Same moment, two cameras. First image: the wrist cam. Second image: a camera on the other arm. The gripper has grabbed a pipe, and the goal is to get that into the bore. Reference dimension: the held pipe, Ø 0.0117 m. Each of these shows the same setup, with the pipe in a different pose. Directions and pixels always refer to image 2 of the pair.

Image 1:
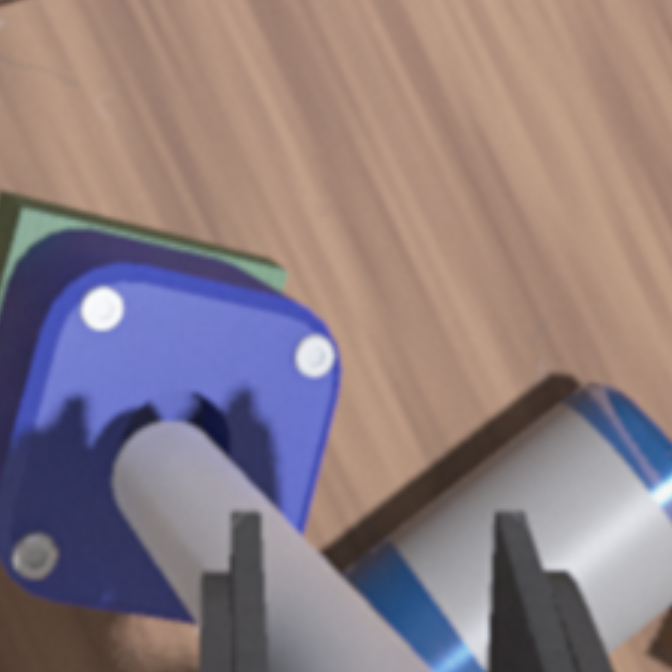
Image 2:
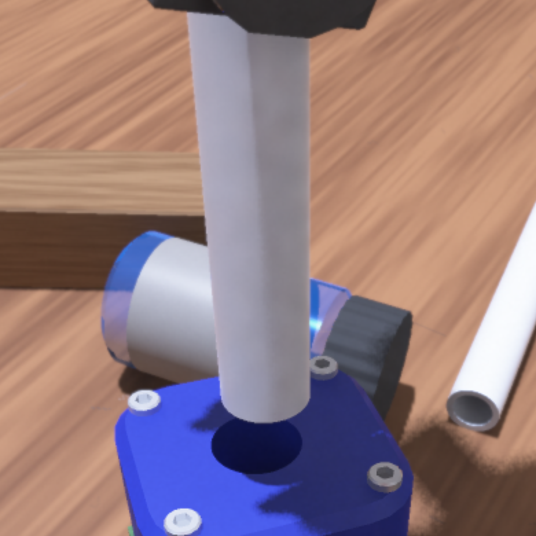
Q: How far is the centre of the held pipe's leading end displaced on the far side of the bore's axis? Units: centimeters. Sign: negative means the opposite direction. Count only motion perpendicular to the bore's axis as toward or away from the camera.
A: -0.4

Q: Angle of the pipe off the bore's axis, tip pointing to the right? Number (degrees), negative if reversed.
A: 0.0
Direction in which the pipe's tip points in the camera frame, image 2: [-0.01, 0.73, 0.69]
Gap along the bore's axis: 1.2 cm

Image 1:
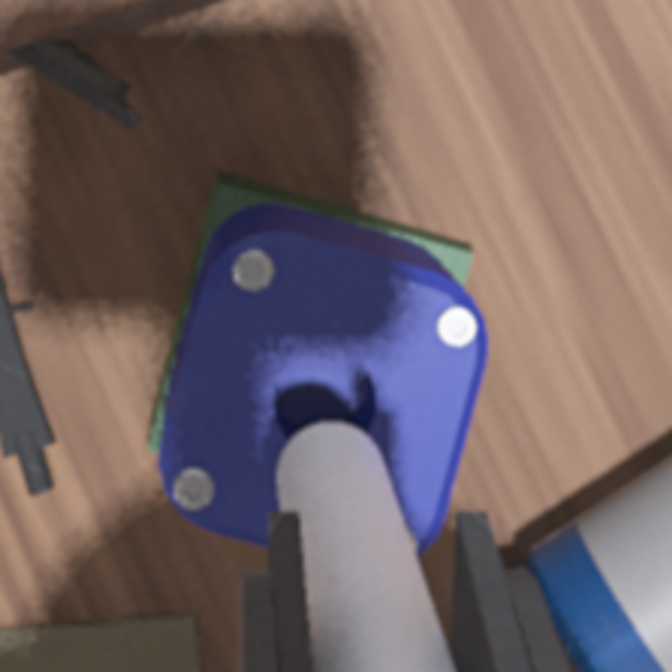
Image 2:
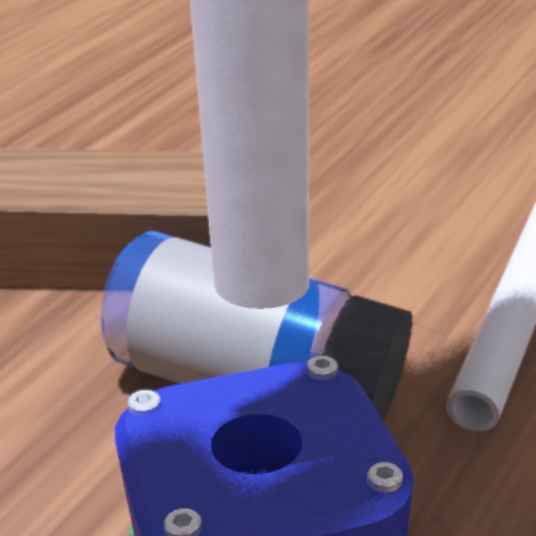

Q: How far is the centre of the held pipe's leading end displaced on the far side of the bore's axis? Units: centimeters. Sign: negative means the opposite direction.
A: 0.0

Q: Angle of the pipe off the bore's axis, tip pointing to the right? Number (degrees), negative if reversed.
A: -0.1
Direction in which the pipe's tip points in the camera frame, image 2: [-0.01, 0.72, 0.69]
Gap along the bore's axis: 2.6 cm

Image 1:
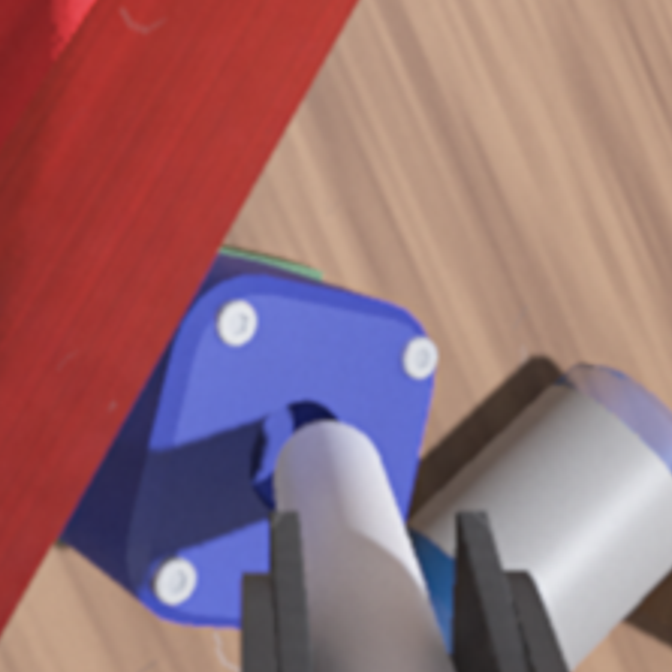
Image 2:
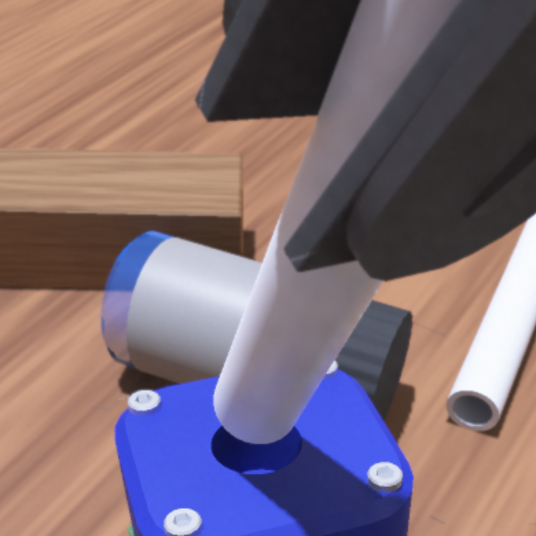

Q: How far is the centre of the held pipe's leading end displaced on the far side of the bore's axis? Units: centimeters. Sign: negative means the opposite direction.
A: -0.2

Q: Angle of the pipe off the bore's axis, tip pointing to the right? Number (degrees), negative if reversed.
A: -12.7
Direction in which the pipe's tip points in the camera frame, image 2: [-0.27, 0.33, 0.90]
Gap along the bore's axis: 0.9 cm
